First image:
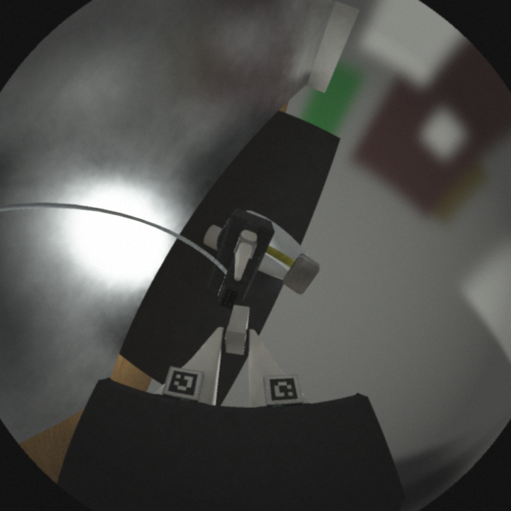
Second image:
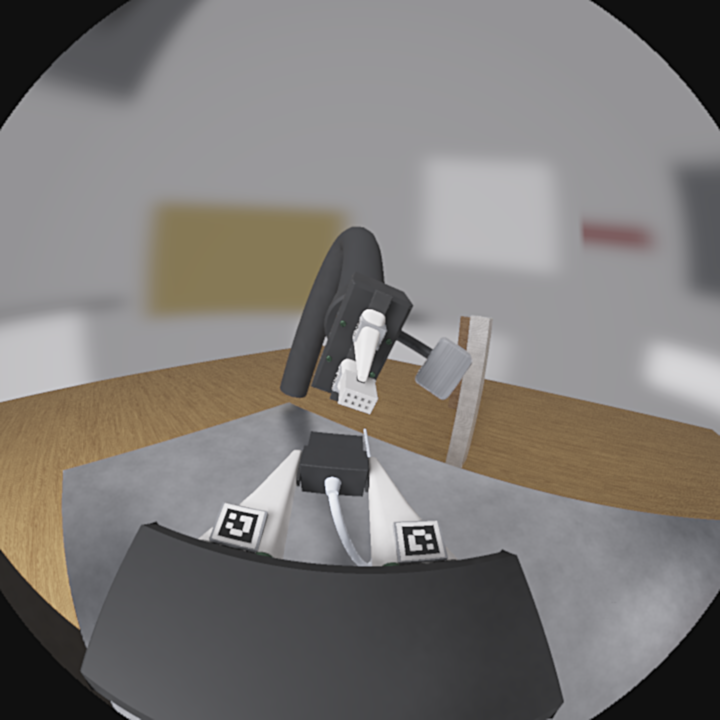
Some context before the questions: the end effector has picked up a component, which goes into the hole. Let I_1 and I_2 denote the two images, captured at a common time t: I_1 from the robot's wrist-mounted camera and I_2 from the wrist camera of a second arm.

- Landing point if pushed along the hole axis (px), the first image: [243, 293]

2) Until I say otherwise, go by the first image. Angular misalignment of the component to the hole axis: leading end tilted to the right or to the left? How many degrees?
4° right

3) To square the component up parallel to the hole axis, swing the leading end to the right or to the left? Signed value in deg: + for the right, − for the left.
-4
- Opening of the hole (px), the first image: [229, 299]
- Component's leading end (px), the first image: [241, 316]
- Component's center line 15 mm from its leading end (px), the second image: [357, 389]
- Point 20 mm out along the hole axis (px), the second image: [337, 421]
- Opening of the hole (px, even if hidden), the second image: [335, 445]
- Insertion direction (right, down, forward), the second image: [0.02, 0.42, -0.91]
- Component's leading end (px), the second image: [358, 401]
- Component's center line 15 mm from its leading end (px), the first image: [238, 330]

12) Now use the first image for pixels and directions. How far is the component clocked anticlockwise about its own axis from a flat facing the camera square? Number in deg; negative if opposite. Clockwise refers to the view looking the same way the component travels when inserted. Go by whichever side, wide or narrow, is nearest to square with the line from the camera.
+5
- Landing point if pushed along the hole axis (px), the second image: [358, 434]
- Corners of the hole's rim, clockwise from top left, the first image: [226, 288], [239, 292], [232, 309], [220, 305]
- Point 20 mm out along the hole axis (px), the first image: [226, 314]

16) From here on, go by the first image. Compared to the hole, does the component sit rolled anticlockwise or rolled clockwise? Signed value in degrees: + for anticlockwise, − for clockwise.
+16

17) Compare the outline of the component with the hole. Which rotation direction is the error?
Counterclockwise

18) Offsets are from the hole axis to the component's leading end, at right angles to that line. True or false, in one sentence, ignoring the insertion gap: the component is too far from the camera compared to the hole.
False, it is not too far from the camera.

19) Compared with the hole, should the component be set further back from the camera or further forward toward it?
Further back
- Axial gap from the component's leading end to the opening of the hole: 28.9 mm
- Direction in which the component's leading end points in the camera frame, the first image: [0.07, -0.37, 0.92]
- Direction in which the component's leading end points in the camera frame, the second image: [0.02, 0.35, -0.94]

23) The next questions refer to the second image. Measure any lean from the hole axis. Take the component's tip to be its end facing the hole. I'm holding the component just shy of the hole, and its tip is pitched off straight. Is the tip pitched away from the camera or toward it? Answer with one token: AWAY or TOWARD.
TOWARD

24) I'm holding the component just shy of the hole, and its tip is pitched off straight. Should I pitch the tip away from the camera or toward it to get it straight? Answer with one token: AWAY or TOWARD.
AWAY
